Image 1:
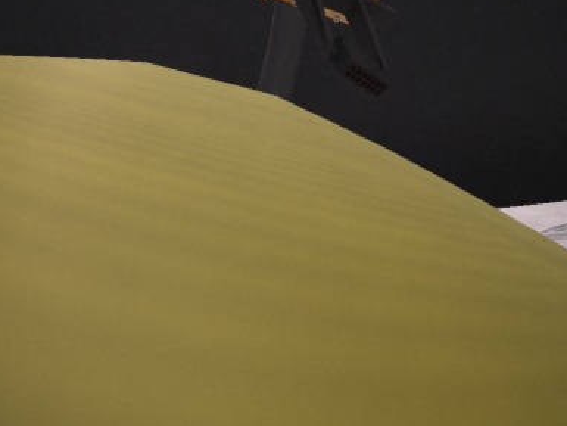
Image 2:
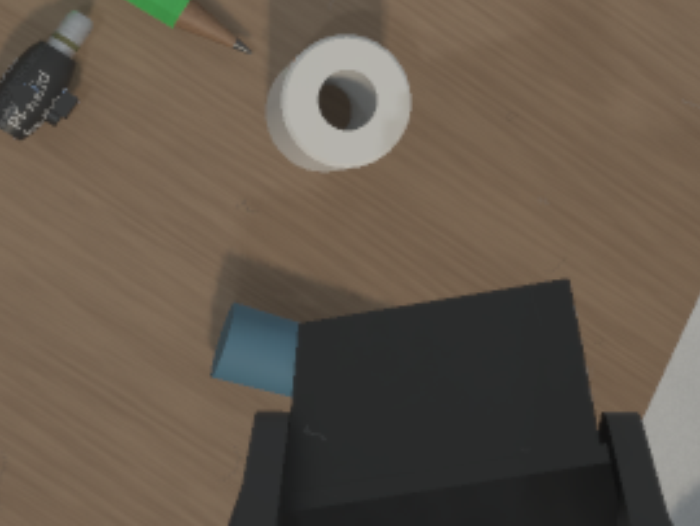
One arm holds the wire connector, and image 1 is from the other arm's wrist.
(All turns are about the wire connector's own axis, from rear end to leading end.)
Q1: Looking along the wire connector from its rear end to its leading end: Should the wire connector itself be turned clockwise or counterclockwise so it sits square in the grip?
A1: Clockwise
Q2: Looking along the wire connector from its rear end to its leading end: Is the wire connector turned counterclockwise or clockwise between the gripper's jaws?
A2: Counterclockwise
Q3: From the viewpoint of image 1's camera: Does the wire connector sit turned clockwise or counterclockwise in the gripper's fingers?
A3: Clockwise
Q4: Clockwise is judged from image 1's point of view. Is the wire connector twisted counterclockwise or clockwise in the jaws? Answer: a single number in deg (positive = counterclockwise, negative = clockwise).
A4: -13
